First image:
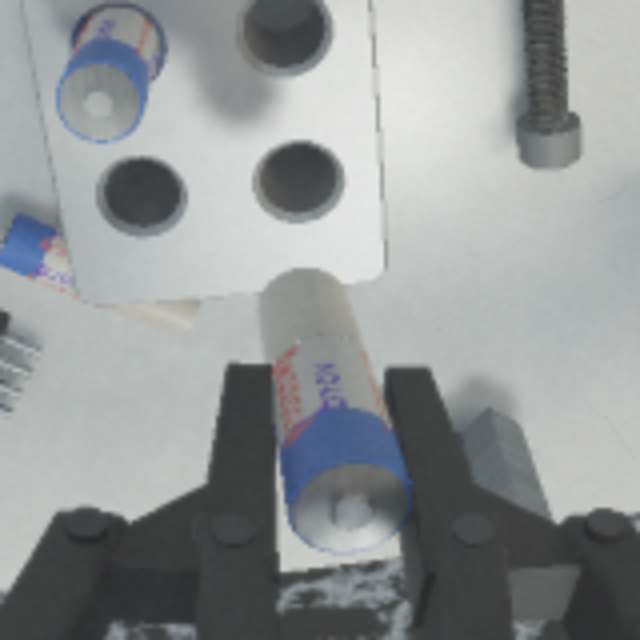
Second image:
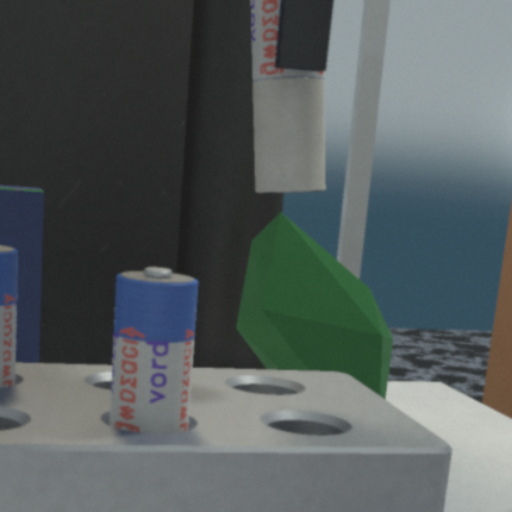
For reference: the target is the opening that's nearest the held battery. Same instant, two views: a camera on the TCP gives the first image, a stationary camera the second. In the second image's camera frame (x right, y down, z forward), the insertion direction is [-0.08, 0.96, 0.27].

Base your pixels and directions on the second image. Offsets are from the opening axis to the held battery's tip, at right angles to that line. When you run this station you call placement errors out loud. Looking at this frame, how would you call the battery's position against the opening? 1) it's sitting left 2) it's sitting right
2
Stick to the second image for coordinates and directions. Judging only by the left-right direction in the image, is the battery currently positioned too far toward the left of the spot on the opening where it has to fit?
No
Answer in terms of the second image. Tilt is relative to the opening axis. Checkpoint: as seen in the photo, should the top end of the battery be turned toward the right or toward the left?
right
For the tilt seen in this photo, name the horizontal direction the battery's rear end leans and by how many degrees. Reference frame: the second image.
Left, 6°
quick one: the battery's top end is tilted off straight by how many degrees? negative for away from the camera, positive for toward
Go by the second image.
-2°
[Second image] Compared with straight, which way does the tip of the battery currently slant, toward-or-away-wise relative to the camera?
Toward the camera
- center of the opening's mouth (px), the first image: (298, 182)
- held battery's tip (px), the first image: (303, 307)
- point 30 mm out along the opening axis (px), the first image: (308, 263)
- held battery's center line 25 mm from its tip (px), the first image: (323, 393)
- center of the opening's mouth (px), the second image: (265, 384)
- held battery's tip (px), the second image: (290, 192)
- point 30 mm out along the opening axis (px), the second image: (277, 244)
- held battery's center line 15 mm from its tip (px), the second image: (289, 115)
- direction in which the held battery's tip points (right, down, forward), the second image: [0.03, 0.97, 0.23]
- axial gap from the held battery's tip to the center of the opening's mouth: 40.9 mm
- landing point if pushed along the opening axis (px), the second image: (272, 386)
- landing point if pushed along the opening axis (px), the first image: (291, 189)
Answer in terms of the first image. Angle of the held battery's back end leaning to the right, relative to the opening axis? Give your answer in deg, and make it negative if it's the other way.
4
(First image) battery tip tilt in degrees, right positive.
-4
